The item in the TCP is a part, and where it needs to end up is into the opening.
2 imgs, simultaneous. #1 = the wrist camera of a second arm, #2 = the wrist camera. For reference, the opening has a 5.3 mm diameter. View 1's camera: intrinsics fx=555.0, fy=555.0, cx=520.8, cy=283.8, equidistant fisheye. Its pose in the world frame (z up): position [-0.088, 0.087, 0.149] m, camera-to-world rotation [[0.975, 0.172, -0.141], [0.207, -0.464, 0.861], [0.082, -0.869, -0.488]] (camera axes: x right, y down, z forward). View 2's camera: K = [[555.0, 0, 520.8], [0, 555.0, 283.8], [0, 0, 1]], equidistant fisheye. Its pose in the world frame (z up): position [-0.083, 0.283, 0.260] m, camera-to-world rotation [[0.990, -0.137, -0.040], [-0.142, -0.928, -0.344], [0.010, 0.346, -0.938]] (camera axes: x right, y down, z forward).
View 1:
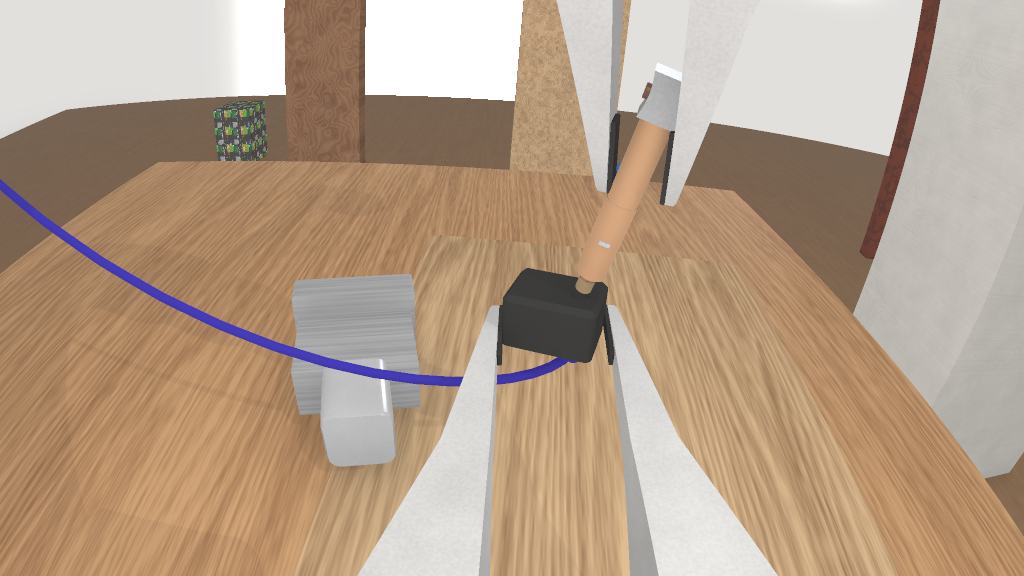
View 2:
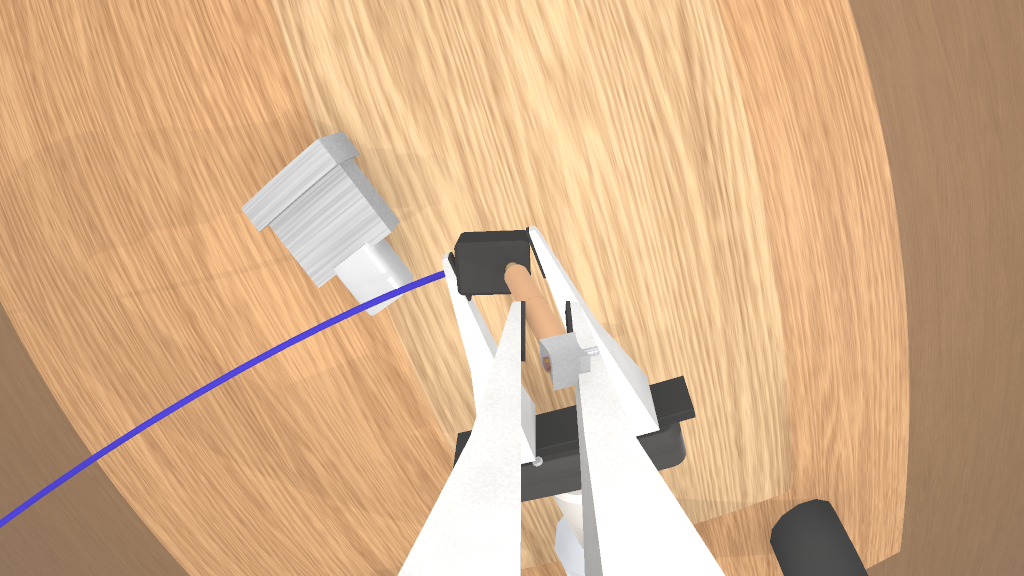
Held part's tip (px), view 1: x=583, y=288
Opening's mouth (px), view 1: x=580, y=295
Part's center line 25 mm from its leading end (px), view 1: x=615, y=216
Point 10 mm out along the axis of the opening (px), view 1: x=583, y=262
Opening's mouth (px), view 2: x=511, y=273
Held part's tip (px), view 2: x=511, y=268
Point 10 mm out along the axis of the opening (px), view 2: x=510, y=282
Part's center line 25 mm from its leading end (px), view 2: x=530, y=301
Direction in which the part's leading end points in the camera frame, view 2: [-0.25, -0.44, 0.86]
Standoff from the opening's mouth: 1 mm
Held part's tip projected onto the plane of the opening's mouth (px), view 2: x=512, y=267
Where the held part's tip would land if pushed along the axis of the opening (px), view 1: x=582, y=291

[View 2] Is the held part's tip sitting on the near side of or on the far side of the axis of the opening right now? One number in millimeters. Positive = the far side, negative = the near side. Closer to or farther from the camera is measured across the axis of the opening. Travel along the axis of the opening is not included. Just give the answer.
-2

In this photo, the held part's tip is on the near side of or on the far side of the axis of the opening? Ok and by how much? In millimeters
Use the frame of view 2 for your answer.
2 mm to the near side

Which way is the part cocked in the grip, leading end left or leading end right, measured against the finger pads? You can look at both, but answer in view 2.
Left

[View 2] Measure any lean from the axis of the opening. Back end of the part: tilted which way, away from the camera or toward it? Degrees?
Away from the camera, 4°
